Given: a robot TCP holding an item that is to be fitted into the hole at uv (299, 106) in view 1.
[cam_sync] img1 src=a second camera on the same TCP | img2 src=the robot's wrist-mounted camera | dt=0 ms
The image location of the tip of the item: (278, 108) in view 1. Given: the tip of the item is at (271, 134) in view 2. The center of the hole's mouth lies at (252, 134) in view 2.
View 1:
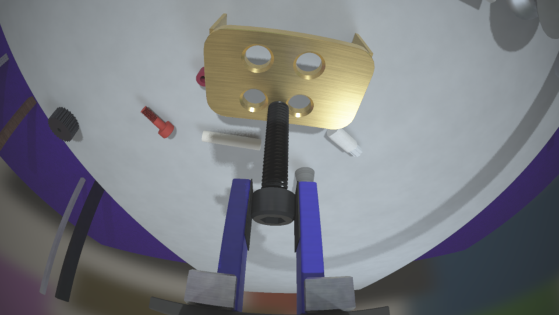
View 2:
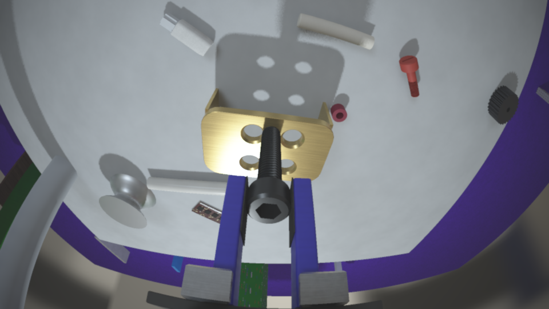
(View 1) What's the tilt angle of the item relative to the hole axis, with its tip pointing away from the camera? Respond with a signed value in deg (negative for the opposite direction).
-7

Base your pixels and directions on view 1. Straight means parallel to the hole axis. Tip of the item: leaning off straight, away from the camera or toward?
Toward

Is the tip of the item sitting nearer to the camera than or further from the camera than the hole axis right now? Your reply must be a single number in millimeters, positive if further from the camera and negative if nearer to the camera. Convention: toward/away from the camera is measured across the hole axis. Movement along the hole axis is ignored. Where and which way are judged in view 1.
0.9

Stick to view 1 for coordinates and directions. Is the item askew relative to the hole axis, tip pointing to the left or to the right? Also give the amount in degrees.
right, 1°

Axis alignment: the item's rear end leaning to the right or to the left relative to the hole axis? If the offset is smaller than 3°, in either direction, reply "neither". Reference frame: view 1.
neither

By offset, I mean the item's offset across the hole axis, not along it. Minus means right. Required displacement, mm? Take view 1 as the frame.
-15.7 mm

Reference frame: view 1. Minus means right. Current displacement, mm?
15.7 mm
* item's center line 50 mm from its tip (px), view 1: (275, 166)
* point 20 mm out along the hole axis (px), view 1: (300, 123)
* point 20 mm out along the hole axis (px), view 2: (250, 149)
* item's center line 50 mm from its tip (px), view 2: (269, 171)
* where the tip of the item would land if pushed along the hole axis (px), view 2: (271, 133)
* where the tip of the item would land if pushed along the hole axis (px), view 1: (278, 107)

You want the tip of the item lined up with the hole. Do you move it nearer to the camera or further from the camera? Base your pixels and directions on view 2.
further

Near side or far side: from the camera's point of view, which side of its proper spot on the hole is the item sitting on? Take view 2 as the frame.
Near side
